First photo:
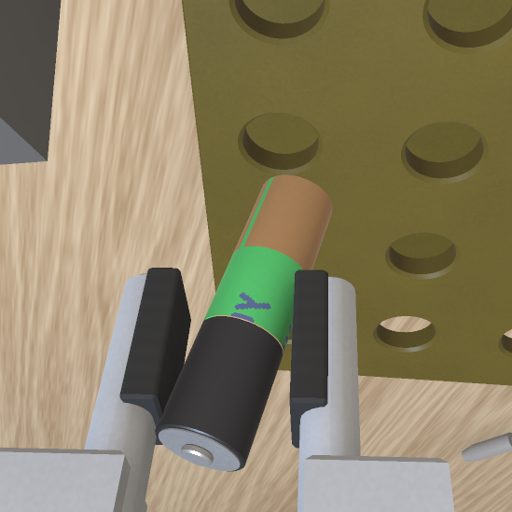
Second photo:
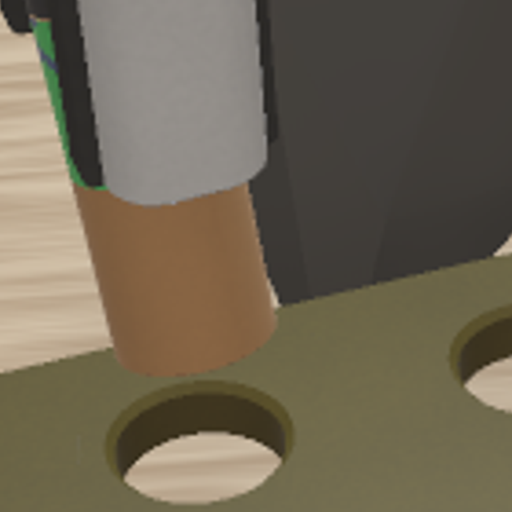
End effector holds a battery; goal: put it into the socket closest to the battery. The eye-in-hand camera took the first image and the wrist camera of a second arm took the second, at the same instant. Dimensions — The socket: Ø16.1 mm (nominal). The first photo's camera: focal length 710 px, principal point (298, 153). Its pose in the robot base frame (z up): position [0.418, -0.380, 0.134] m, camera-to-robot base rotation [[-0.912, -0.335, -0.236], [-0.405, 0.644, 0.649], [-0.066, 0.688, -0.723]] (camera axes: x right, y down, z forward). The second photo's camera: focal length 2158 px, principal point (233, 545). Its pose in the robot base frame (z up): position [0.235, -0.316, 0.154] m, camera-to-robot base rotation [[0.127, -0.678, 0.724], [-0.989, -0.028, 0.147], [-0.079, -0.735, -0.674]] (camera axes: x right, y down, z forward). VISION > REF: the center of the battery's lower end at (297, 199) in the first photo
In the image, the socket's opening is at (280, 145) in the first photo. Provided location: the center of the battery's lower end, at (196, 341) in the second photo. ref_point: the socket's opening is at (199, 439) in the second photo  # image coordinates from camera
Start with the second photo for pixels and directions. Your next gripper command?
Swing the battery's back end 6.0 degrees right and 12.2 degrees towards the camera, pivoting on its tip. Move the battery 0.8 mm left and 4.5 mm away from the camera. Then slide it straight in.
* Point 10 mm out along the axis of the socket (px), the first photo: (276, 179)
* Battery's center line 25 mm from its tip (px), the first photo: (254, 307)
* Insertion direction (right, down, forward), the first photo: [0.07, -0.69, 0.72]
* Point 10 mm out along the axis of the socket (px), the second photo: (189, 354)
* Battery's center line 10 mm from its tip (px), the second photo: (171, 235)
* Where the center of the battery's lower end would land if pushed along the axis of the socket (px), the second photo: (211, 470)
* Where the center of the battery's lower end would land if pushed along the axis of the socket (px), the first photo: (302, 146)

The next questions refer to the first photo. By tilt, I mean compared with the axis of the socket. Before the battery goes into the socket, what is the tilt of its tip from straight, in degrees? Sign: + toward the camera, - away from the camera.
+4.6°

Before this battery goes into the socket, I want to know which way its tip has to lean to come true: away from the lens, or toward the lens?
Away from the lens
